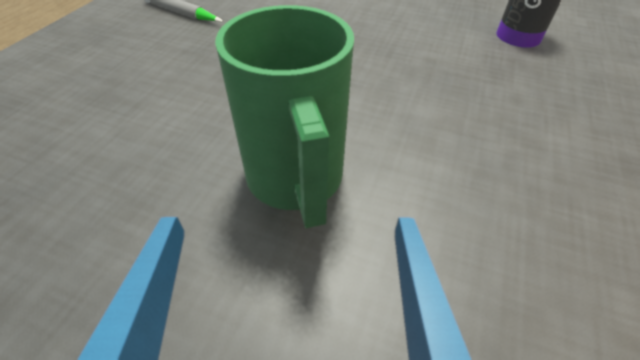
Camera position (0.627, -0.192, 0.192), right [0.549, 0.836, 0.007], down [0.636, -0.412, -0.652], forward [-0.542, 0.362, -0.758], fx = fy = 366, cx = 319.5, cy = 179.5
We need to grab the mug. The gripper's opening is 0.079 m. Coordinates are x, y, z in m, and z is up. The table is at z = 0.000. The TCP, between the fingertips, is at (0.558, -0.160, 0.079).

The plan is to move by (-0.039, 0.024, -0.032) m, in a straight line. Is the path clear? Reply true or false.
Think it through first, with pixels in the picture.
Path of the gripper's tip: (288, 223) to (294, 185)
Height above the table: 0.079 m to 0.047 m
Nothing is in the way.
Answer: true
